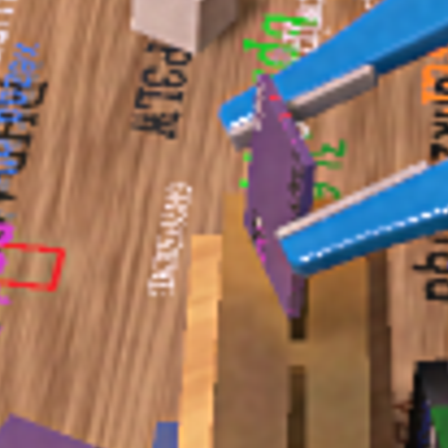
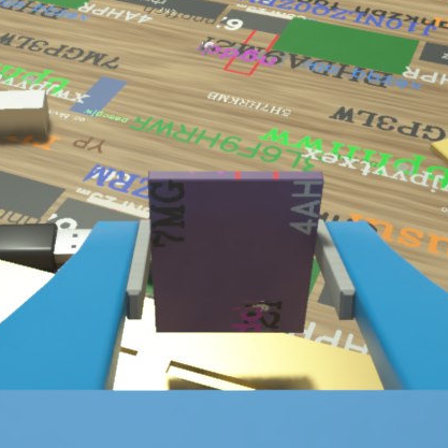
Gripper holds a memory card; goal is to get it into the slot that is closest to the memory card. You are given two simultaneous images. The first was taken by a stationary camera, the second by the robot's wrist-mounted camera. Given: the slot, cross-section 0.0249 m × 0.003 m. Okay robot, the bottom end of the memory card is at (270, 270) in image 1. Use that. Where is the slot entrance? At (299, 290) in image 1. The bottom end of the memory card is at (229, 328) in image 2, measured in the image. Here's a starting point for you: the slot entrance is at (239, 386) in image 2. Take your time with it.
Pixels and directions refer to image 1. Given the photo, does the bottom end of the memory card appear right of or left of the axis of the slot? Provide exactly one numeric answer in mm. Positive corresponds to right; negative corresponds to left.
-5.0
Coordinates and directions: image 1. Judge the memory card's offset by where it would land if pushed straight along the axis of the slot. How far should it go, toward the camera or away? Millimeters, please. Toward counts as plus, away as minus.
-3.7 mm
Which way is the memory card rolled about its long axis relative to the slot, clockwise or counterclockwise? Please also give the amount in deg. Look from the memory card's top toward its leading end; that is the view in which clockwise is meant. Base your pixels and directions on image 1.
19° counterclockwise
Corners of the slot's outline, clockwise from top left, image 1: (291, 240), (308, 241), (307, 342), (289, 341)
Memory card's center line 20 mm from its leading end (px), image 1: (280, 176)
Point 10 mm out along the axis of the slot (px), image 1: (303, 245)
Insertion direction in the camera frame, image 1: [-0.05, 0.85, 0.52]
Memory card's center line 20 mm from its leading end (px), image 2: (232, 239)
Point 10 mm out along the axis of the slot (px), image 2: (241, 345)
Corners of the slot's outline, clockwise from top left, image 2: (170, 359), (316, 399), (312, 414), (164, 373)
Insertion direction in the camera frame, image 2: [0.00, 0.77, 0.63]
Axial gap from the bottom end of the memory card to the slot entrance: 7.1 mm
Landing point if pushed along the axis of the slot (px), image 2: (228, 357)
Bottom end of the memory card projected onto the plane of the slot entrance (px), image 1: (268, 302)
